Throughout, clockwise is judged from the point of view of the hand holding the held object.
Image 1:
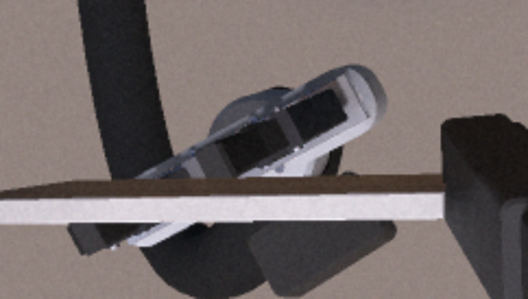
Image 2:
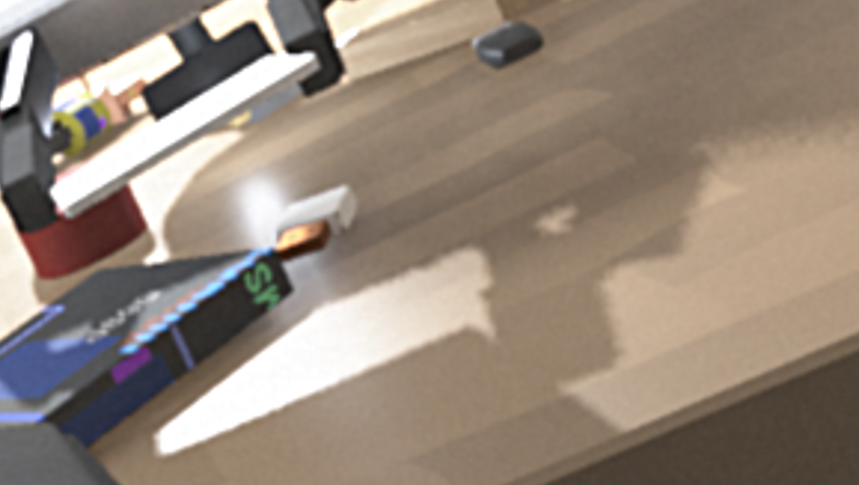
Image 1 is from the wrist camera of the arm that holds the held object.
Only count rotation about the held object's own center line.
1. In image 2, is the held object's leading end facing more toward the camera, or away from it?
Toward
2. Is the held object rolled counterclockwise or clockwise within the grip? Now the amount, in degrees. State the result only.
Clockwise, 4°
